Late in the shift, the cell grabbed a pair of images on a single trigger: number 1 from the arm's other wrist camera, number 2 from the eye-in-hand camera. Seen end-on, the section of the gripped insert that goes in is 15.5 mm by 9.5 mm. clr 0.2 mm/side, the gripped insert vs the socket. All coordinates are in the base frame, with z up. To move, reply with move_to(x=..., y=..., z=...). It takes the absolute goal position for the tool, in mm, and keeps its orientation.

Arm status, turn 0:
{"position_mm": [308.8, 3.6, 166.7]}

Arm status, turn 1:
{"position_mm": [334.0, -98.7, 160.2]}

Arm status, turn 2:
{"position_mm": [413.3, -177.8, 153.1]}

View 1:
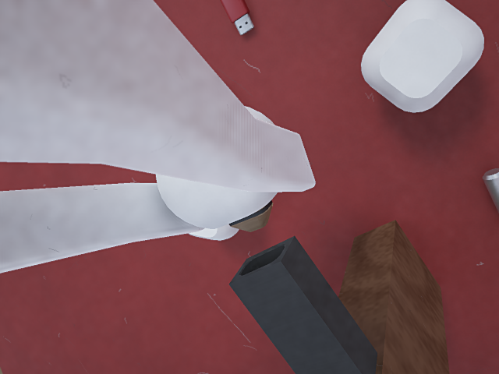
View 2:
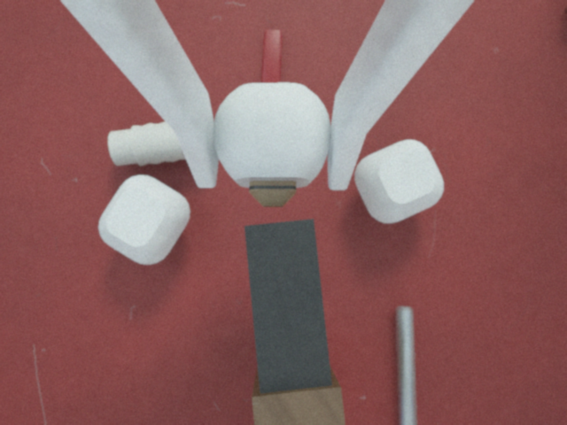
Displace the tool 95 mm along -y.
move_to(x=413.3, y=-272.8, z=153.1)

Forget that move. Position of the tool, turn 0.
[308.8, 3.6, 166.7]
